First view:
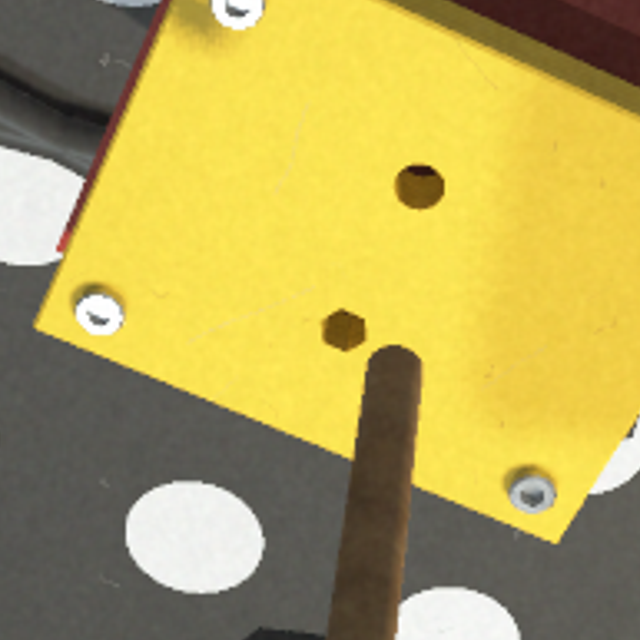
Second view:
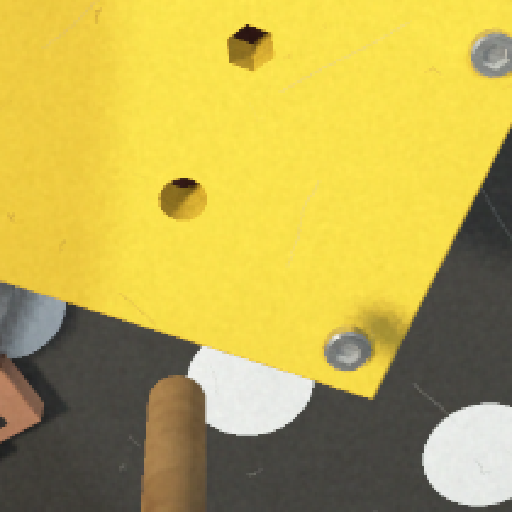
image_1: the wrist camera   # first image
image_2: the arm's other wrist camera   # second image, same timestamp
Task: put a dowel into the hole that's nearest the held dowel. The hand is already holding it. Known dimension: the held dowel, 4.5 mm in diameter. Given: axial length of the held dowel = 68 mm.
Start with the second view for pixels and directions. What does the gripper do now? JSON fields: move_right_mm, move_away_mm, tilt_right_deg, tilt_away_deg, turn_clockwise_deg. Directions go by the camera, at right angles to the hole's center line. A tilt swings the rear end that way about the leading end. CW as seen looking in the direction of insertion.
{"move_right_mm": -0.1, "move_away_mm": -0.1, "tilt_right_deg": 0, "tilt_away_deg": 0, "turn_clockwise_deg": 0}
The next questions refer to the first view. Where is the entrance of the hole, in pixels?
x=419, y=187
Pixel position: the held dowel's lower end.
x=394, y=369
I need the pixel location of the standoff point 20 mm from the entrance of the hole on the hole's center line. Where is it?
x=405, y=295
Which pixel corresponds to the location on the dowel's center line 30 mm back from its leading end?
x=363, y=619
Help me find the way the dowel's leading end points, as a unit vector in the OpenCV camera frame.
[0.07, -0.48, 0.87]
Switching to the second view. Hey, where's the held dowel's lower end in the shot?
x=177, y=400
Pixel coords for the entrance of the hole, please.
x=183, y=199
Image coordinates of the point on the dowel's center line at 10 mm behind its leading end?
x=174, y=488
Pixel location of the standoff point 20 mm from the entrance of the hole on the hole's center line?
x=179, y=314
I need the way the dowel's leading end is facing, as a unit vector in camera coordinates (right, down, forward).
[-0.08, -0.31, 0.95]
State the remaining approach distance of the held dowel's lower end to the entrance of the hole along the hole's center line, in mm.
31.6 mm
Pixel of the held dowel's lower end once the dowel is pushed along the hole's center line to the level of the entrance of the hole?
x=184, y=200
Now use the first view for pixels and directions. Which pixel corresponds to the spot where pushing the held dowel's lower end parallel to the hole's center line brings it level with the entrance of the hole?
x=418, y=186
